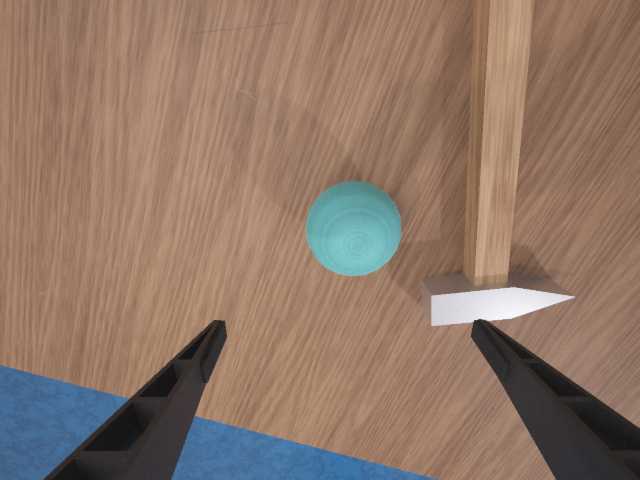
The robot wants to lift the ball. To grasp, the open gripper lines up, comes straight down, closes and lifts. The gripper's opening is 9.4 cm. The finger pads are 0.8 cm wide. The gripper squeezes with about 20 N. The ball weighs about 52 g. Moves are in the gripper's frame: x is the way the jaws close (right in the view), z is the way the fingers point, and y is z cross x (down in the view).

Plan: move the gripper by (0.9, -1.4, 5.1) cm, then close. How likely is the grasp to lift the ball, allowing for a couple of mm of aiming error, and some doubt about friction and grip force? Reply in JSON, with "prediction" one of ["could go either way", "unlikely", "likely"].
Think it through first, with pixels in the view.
Open fingertips: (268, 245) and (451, 244)
Their height above the table: 5.2 cm
Way in: clear.
The fingers overlap it by 0.3 cm from their tips.
They meet a corner or a slope.
That's too steep for friction to hold.
Answer: {"prediction": "unlikely"}
